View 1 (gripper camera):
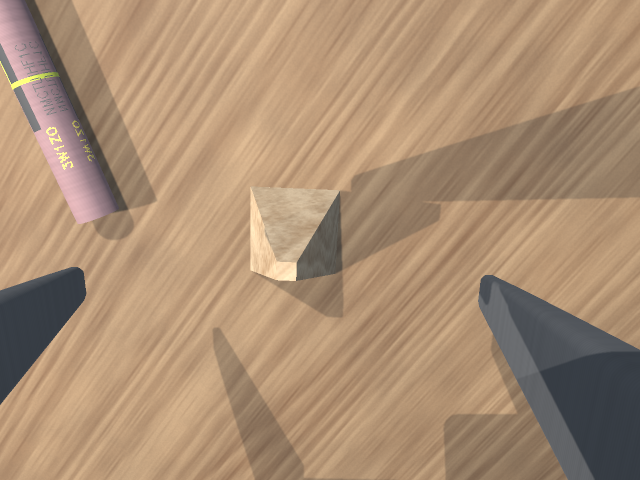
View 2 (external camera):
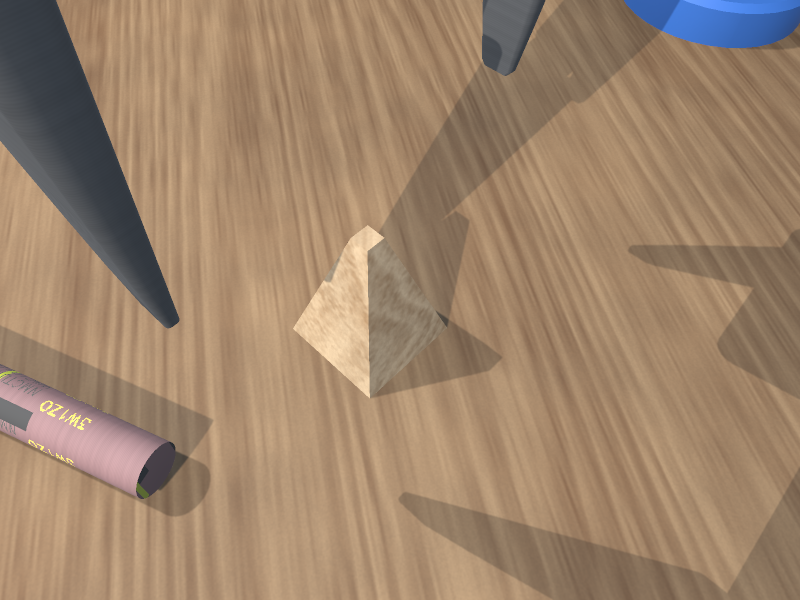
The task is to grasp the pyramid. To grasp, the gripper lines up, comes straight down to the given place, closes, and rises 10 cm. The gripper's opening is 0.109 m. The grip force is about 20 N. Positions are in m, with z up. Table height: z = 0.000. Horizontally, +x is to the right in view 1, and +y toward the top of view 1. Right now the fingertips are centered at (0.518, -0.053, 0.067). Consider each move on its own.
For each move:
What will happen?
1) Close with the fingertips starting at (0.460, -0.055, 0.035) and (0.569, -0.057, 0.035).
It's held firmly, and lifts cleanly.
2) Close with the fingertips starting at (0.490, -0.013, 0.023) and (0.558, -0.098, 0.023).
It slips out as the fingers close.
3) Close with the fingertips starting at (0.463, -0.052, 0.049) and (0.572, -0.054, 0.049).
The fingers miss it, and close on air.
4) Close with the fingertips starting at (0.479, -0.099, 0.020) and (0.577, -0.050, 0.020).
The fingers miss it, and close on air.
